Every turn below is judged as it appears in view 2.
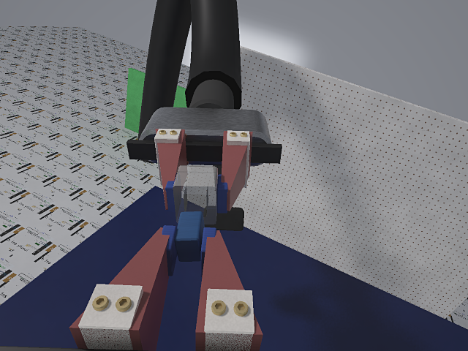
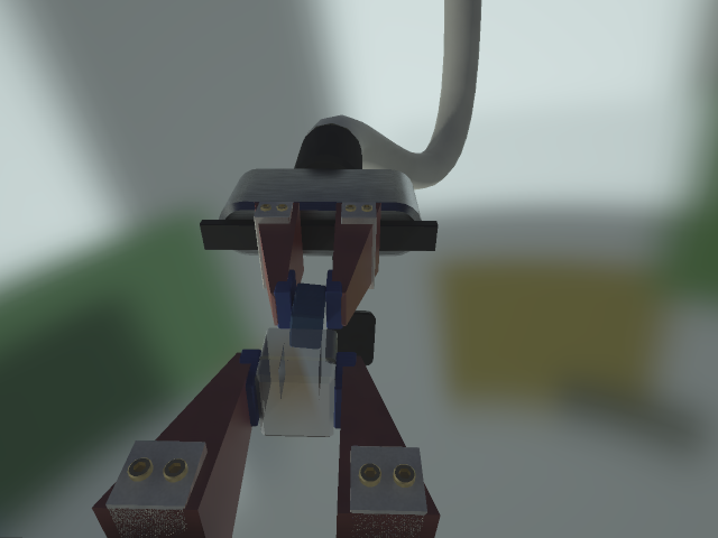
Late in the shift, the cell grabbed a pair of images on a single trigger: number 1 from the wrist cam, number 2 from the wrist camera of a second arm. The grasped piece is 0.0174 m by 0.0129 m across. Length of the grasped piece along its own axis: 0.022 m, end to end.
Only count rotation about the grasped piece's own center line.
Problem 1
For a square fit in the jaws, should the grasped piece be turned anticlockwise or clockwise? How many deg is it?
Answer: 6.6 degrees anticlockwise
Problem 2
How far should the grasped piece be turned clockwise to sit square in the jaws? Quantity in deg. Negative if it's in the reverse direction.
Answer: -6.6
